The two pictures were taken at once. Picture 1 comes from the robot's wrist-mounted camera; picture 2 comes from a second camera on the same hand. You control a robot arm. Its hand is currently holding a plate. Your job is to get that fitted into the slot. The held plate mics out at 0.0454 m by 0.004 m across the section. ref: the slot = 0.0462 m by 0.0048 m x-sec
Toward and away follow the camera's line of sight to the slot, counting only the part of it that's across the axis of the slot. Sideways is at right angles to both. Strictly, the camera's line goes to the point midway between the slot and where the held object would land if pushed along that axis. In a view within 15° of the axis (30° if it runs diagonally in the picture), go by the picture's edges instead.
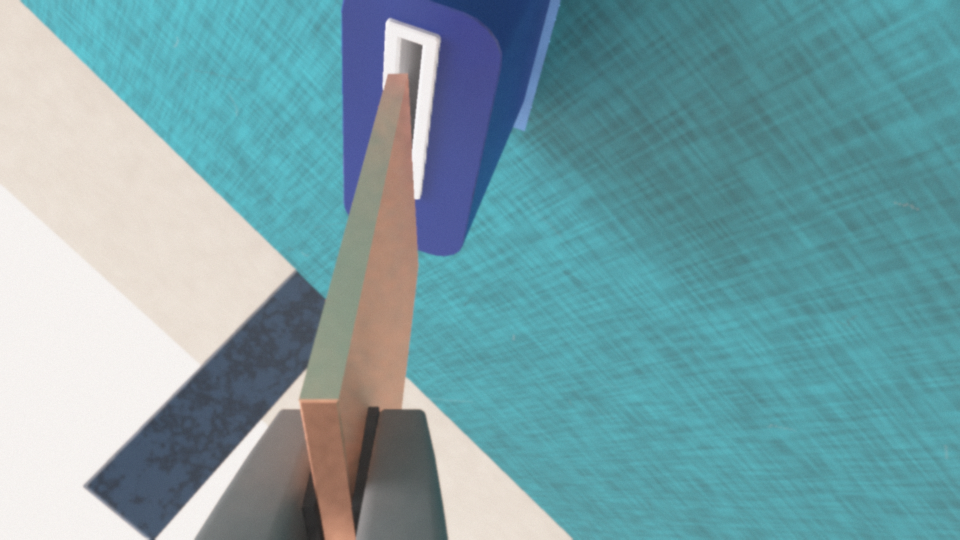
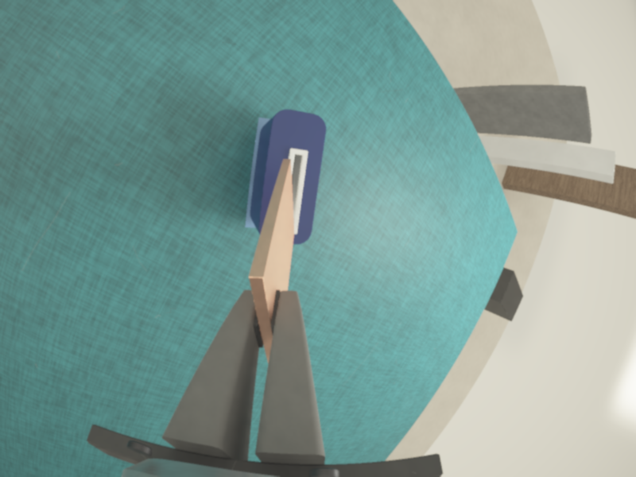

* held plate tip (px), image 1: x=404, y=176
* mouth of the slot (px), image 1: x=404, y=122
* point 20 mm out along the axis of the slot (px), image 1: x=370, y=185
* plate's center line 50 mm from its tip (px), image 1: x=379, y=324
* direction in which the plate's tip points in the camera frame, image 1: [0.00, -0.57, 0.82]
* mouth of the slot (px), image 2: x=293, y=191
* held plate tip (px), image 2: x=289, y=197
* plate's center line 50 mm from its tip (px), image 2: x=279, y=252
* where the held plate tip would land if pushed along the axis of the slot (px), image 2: x=283, y=194
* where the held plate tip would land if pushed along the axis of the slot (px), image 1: x=431, y=124
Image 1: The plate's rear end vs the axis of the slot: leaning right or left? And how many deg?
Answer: right, 8°
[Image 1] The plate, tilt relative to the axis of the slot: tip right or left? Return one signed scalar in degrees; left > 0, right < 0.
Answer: 8
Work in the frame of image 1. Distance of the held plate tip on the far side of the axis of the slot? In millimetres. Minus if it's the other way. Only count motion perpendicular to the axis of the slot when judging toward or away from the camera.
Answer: -3.9
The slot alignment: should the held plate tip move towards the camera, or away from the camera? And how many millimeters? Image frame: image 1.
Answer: away, 3.9 mm
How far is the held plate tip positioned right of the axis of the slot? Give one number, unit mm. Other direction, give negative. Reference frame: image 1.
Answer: 5.5
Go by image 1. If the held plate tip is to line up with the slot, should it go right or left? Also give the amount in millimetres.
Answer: left, 5.5 mm
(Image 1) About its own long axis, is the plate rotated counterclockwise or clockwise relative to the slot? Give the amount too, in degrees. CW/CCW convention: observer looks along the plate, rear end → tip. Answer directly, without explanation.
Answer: counterclockwise, 12°
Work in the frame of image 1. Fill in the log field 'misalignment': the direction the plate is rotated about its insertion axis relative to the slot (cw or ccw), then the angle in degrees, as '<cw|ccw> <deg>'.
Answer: ccw 12
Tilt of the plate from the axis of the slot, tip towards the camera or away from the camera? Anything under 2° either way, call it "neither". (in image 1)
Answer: away
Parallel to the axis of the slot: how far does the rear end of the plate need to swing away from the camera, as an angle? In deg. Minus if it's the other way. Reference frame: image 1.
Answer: 26
